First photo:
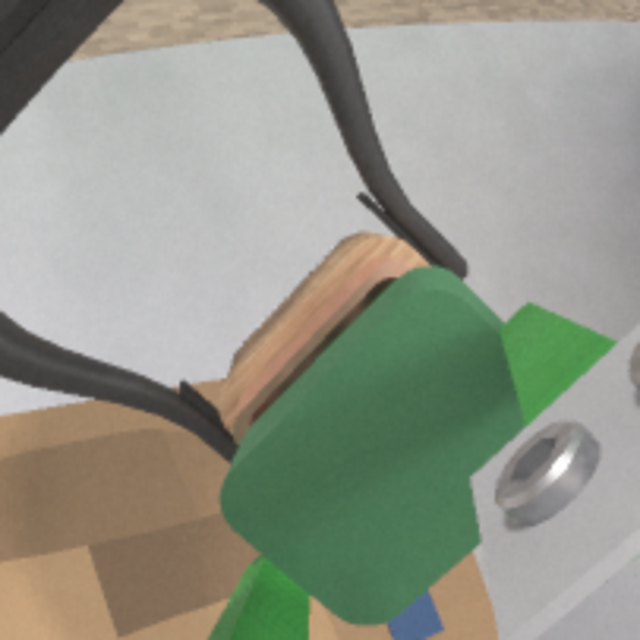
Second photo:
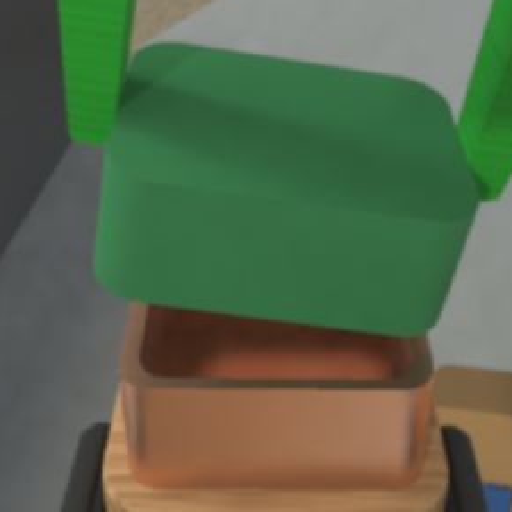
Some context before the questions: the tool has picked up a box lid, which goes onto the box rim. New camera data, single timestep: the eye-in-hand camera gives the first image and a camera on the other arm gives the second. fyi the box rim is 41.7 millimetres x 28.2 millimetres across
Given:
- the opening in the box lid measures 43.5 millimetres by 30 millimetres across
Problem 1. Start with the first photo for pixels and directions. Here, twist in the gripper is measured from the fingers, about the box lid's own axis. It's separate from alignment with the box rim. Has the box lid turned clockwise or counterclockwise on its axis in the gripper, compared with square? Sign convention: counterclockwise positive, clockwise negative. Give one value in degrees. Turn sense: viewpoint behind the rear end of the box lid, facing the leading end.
0

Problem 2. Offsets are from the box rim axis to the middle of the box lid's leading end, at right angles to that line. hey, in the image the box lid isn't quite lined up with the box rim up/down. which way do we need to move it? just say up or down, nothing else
up

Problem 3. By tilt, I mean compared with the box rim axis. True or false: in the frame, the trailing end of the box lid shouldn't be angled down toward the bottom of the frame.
True

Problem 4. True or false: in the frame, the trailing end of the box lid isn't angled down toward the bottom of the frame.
False

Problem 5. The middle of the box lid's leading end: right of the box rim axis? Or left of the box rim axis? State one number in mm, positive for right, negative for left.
4

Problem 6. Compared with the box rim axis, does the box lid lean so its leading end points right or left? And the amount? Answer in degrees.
right, 7°
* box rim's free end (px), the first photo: (368, 398)
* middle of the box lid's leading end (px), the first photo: (397, 424)
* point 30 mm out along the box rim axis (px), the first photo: (388, 442)
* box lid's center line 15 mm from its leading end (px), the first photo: (397, 460)
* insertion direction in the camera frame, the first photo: [-0.12, -0.24, 0.96]
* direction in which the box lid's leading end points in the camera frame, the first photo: [0.00, -0.35, 0.94]
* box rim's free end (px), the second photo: (276, 306)
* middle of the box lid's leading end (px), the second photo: (270, 231)
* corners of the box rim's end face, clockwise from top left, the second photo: (144, 237), (409, 239), (438, 390), (113, 388)
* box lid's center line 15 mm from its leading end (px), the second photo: (289, 145)
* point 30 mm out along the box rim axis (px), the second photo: (277, 129)
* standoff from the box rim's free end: 10 mm
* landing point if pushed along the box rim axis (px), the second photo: (270, 284)
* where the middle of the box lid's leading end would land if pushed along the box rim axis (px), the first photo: (390, 411)
